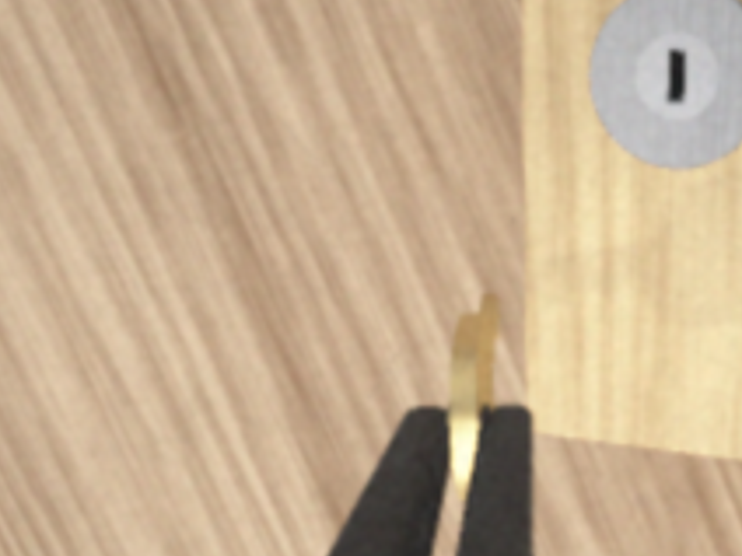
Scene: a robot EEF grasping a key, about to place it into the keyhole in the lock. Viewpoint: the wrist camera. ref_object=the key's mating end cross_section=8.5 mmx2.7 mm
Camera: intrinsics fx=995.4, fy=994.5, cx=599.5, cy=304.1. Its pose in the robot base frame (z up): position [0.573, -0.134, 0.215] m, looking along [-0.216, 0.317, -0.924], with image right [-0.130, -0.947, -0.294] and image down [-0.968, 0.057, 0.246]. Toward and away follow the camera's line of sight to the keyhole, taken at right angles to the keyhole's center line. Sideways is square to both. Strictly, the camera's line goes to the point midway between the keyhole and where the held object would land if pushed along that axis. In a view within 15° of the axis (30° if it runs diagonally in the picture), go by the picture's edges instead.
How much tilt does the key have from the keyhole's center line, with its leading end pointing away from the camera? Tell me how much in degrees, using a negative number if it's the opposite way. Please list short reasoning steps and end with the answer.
Leading end at (492, 308)
30 mm back along its center line: (477, 384)
If it were straight, that would be at (418, 355)
The difference has a component of 34.3 px towards the camera
At about 5.39 px/mm, that's 34.3 / 5.39 = 6.4 mm
Its back end leans asin(6.4 / 30) = 12° that way, so its leading end points away from the camera
Final answer: 12
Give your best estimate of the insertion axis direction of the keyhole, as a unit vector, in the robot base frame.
[0.00, 0.00, -1.00]
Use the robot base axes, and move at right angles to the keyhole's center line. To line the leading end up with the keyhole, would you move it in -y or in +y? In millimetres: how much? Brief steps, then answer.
Move down in the image ≈ -23.4 mm, along [-0.95, -0.32, 0.00]
Move away from the camera ≈ -49.8 mm, along [-0.32, 0.95, 0.00]
y: -23.4 × -0.32 + -49.8 × 0.95 = -39.8 mm
Final answer: -y, 39.8 mm
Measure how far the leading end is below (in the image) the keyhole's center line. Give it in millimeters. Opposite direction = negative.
23.4
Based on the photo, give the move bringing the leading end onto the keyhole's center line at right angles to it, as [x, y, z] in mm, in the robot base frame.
[38.0, -39.8, 0.0]
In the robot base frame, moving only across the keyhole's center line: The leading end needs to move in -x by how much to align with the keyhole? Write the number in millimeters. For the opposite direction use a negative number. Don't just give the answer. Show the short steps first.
Move down in the image ≈ -23.4 mm, along [-0.95, -0.32, 0.00]
Move away from the camera ≈ -49.8 mm, along [-0.32, 0.95, 0.00]
x: -23.4 × -0.95 + -49.8 × -0.32 = 38.2 mm
Final answer: -38.2
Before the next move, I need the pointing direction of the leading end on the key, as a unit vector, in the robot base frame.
[0.19, 0.29, -0.94]
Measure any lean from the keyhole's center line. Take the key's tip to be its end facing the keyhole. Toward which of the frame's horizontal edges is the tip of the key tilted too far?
Toward the top edge
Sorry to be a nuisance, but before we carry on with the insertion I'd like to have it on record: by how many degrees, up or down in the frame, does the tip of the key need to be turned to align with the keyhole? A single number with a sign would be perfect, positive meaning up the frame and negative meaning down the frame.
-16°
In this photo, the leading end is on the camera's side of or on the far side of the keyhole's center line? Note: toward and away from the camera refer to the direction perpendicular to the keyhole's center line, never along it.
Far side
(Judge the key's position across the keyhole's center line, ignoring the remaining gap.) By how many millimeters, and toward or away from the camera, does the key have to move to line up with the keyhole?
49.8 mm toward the camera.
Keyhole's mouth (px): (676, 76)
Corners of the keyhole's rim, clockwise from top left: (668, 49), (686, 49), (684, 103), (667, 102)
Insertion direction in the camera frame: [0.29, -0.25, 0.92]
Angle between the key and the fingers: 0°
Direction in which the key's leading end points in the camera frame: [-0.02, -0.40, 0.92]
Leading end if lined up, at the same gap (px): (673, 77)
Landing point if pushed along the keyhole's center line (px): (497, 305)
